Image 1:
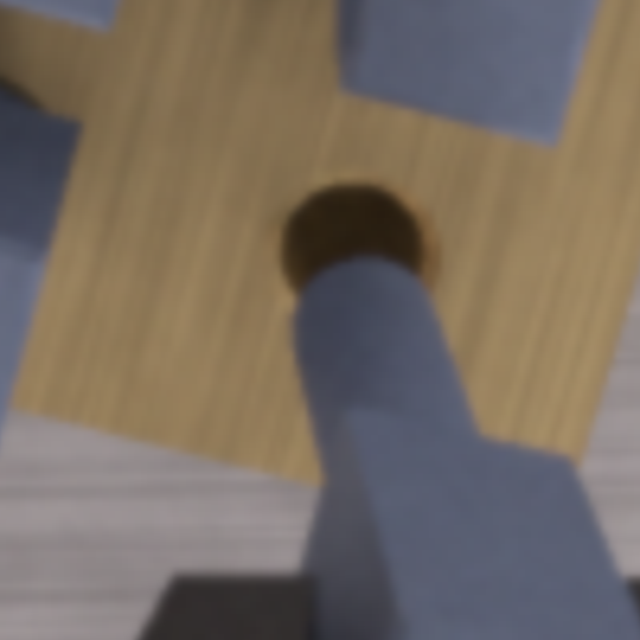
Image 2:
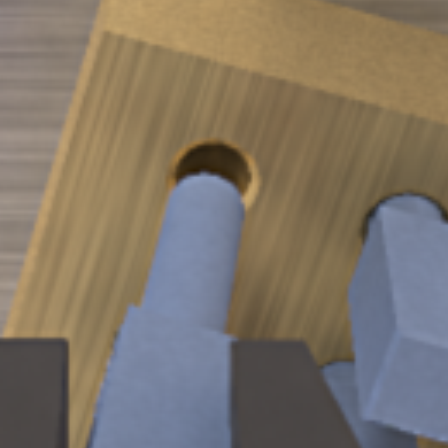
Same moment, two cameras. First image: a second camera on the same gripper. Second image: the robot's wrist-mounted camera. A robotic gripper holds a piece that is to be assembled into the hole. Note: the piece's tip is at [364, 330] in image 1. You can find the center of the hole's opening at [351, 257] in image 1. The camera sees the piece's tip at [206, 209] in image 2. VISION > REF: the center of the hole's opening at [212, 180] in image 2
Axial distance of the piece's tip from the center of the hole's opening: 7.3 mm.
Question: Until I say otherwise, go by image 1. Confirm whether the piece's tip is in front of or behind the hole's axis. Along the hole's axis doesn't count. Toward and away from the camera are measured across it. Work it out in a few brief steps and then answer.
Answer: Image 1: leading end at [364, 330], hole at [351, 257]
Image 2: leading end at [206, 209], hole at [212, 180]
Let g be the gap along the axis, d the offset away from image 1's camera, and s the offset to the right in image 1
s ≈ 0.5 mm
In image 1 it looks 3.3 mm out along the axis: 0.3 g + 0.95 d = 3.3
In image 2 it looks 2.5 mm out along the axis: 0.47 g - 0.88 d + 0.02 s = 2.5
Solving: g = 7.4 mm, d = 1.1 mm
Answer: Behind
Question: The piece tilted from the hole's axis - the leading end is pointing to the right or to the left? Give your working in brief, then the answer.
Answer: Leading end at [364, 330]
30 mm back along its center line: [443, 594]
If it were straight, that would be at [371, 597]
The difference has a component of 71.8 px to the right
At about 27.46 px/mm, that's 71.8 / 27.46 = 2.6 mm
Its rear end leans asin(2.6 / 30) = 5° that way, so its leading end points to the left
Answer: Left
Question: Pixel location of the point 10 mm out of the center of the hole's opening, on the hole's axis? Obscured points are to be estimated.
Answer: [353, 326]
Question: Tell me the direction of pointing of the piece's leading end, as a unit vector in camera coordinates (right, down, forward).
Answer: [-0.12, -0.17, 0.98]
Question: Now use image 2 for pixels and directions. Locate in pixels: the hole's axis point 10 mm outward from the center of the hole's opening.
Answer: [211, 236]
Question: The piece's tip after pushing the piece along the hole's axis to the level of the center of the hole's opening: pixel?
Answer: [207, 169]
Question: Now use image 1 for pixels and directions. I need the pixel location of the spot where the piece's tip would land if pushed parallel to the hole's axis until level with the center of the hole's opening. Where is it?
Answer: [362, 279]
